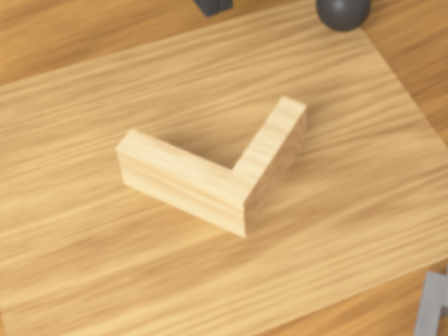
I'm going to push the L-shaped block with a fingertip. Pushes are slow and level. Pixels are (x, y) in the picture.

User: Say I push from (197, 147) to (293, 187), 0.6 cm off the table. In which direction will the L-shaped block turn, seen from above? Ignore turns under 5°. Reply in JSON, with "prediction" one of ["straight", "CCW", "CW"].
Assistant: {"prediction": "CW"}
